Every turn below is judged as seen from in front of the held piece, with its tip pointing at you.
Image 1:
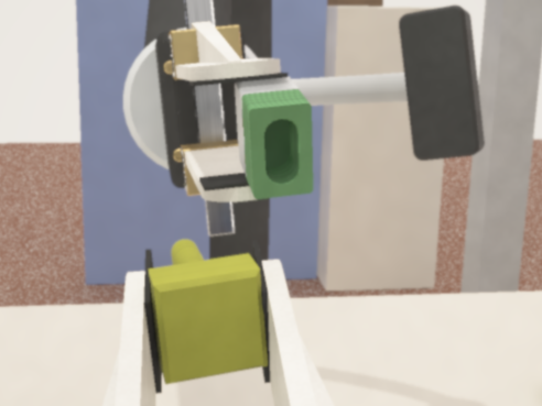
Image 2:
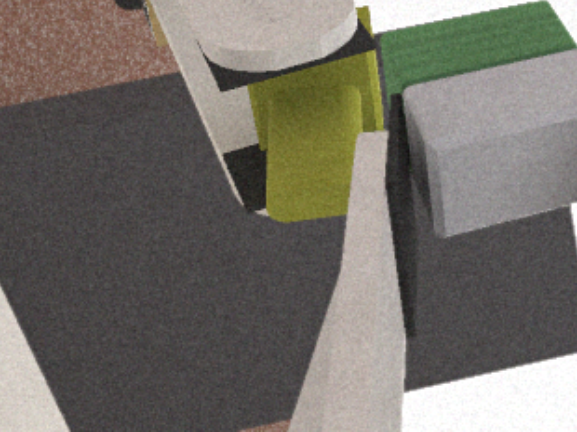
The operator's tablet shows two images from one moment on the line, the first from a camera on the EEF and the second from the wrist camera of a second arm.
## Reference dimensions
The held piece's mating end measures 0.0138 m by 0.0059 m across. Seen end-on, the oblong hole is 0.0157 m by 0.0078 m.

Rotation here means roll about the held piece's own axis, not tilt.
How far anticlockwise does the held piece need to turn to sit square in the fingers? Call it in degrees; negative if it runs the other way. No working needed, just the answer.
1
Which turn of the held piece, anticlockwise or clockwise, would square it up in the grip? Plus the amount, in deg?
1 deg anticlockwise
